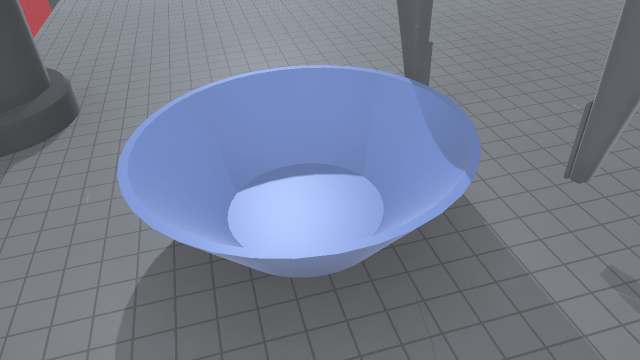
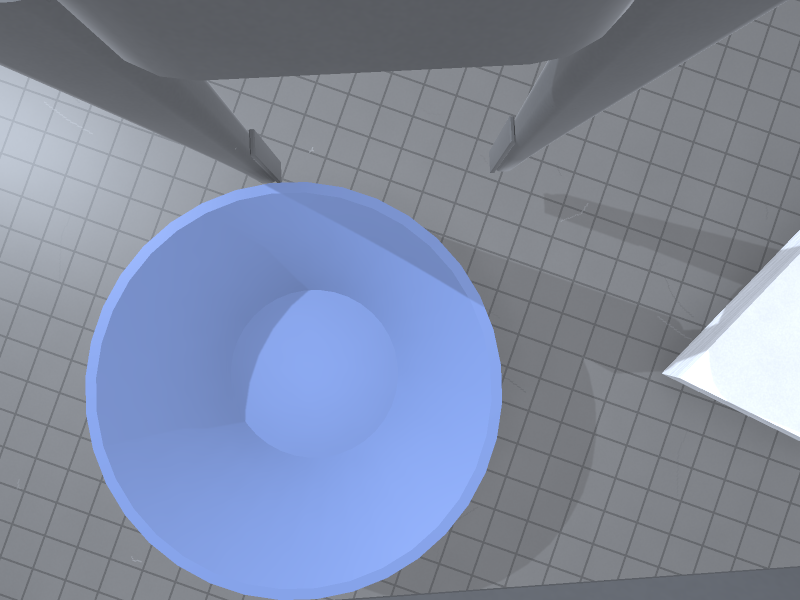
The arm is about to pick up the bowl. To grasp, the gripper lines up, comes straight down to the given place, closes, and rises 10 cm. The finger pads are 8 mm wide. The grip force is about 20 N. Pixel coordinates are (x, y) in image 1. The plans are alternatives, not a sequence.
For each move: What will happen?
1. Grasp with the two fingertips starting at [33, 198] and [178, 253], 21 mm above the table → A finger hits the bowl on the way in.
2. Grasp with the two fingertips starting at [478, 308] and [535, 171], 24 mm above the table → The fingers miss it, and close on air.
